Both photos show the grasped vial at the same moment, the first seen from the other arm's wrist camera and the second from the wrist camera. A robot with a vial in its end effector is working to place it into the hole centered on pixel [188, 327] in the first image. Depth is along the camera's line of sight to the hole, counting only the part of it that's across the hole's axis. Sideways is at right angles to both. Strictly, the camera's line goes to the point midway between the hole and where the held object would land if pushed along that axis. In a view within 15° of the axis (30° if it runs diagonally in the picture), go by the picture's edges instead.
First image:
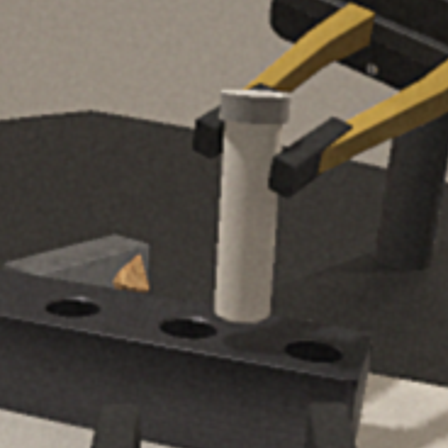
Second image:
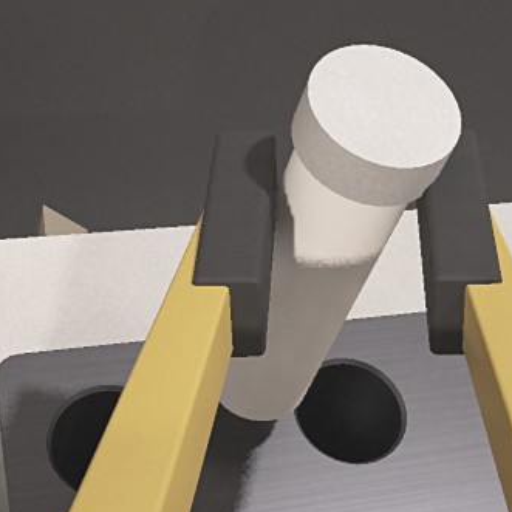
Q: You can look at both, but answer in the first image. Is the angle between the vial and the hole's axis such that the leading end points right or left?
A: right
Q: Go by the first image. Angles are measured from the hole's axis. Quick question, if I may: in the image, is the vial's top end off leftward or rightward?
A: It is off 2° leftward.
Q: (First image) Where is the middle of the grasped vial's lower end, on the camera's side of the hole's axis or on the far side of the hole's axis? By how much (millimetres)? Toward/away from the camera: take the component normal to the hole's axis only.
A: camera's side, 8.7 mm
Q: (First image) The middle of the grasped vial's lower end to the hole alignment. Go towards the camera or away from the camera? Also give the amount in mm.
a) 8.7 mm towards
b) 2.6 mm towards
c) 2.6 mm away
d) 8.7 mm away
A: d
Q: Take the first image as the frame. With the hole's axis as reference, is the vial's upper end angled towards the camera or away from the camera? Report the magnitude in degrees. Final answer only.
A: away, 1°
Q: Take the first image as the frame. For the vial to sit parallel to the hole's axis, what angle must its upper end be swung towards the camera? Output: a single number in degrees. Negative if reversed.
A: 1
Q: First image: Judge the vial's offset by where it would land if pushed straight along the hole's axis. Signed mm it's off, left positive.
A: -17.5 mm
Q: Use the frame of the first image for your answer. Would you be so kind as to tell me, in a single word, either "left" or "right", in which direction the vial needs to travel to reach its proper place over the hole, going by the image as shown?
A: left
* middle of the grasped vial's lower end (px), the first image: (242, 314)
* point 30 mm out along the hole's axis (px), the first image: (195, 243)
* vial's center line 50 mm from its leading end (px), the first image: (251, 164)
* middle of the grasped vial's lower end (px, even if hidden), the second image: (255, 376)
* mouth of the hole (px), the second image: (350, 409)
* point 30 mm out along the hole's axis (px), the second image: (396, 319)
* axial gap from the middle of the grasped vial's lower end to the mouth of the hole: 9.3 mm
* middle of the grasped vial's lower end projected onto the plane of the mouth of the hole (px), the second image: (244, 402)
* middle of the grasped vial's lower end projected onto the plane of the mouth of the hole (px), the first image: (239, 341)
